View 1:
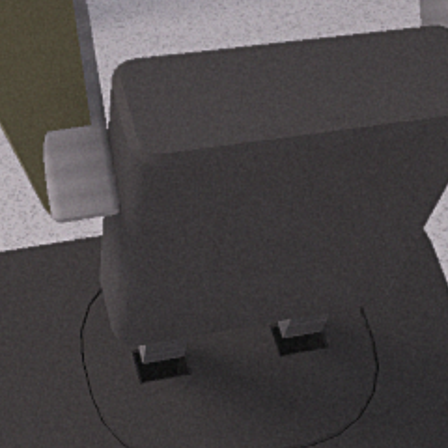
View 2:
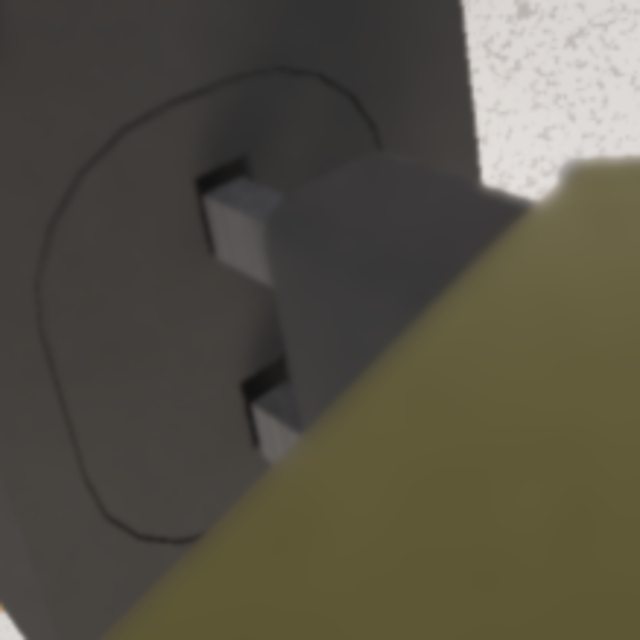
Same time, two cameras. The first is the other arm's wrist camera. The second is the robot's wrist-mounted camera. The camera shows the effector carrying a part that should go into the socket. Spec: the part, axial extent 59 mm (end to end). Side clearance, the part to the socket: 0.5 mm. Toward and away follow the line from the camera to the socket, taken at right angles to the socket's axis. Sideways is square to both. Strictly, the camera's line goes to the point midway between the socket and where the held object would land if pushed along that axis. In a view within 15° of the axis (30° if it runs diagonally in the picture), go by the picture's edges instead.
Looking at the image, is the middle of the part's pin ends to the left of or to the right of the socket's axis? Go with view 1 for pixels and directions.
left
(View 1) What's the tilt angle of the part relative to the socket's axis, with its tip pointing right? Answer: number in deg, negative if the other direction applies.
-2
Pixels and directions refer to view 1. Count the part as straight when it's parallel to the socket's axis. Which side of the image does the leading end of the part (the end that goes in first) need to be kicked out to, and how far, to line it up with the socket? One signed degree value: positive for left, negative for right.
-2°
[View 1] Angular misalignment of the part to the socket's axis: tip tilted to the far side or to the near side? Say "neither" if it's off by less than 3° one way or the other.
neither
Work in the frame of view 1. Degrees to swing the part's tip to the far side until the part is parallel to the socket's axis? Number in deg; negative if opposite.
-1
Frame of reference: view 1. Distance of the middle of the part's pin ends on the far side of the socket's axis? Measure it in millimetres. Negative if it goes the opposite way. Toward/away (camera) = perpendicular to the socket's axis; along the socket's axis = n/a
1.0
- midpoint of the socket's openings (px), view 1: [231, 349]
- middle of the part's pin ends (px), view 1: [230, 337]
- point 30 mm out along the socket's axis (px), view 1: [257, 244]
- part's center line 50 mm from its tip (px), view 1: [290, 140]
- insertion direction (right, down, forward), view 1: [-0.14, 0.41, 0.90]
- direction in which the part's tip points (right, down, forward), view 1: [-0.16, 0.39, 0.91]
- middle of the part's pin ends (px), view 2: [250, 320]
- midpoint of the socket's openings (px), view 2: [251, 307]
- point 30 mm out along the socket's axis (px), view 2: [469, 445]
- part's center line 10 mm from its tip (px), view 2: [316, 358]
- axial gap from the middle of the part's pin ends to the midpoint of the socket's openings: 1.8 mm
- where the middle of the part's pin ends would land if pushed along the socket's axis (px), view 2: [240, 314]
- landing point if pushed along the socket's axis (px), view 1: [228, 342]
